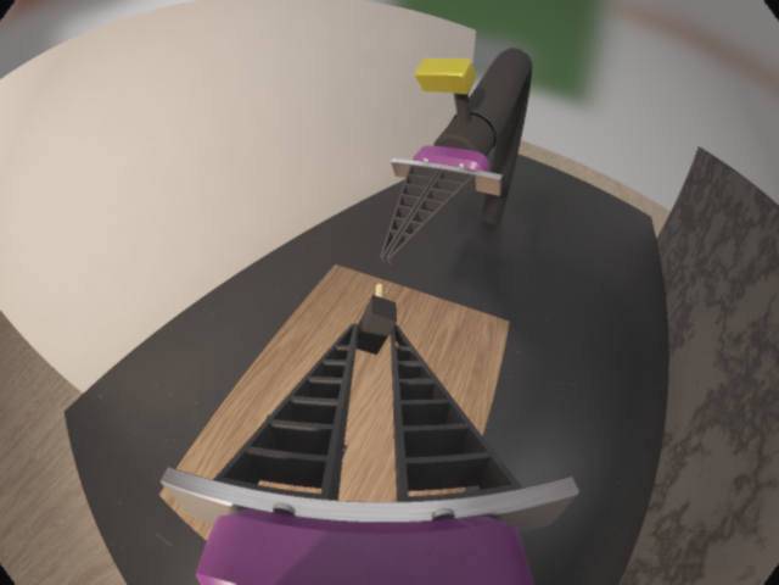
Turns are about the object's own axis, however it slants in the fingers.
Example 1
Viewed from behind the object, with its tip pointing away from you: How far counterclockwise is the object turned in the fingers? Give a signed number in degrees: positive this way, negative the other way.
-23
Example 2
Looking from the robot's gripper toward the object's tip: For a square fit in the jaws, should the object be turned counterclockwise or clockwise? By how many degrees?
counterclockwise, 23°
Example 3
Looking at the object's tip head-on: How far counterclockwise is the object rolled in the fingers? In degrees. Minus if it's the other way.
23
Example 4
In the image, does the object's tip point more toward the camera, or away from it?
away
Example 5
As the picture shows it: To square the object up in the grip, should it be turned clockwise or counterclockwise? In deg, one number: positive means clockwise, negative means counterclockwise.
-23
